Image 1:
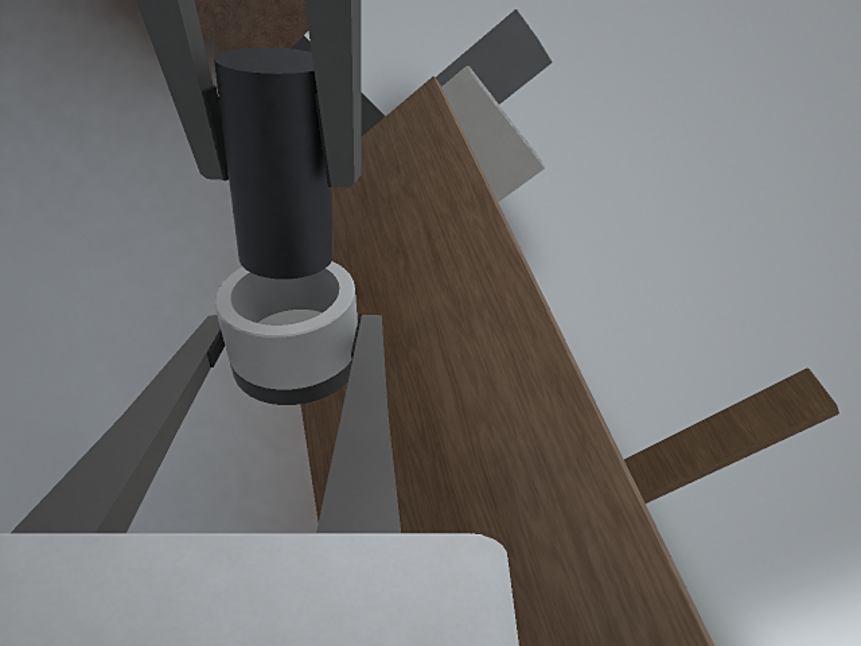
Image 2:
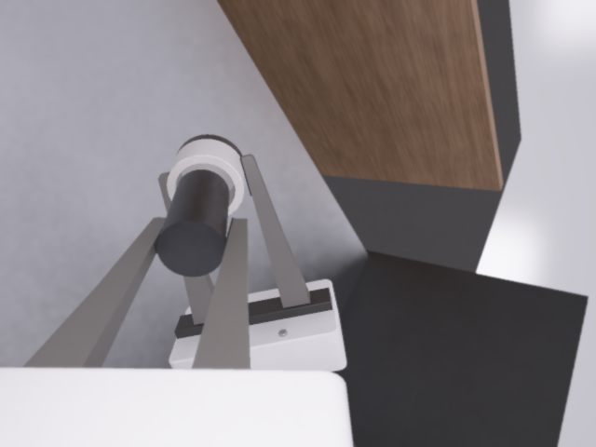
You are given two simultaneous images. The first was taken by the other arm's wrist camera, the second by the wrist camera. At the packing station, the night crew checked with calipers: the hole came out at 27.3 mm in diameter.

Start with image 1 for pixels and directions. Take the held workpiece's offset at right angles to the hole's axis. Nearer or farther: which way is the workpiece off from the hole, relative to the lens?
Farther
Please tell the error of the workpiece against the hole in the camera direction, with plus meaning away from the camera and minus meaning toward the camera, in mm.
+3 mm
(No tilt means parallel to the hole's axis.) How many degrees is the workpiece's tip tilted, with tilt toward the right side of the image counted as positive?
-4°
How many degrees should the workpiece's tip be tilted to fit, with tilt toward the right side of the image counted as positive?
4°
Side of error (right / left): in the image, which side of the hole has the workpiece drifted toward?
Right
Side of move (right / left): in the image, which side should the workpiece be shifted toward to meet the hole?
Left
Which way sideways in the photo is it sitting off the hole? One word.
right
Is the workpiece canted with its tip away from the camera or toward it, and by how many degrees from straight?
Tip toward the camera, 4°
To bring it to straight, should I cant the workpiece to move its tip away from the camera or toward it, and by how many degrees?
Tip away from the camera, 4°
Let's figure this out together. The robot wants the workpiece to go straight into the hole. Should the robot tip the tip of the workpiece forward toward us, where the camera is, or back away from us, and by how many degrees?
Back away from us, 4 degrees.
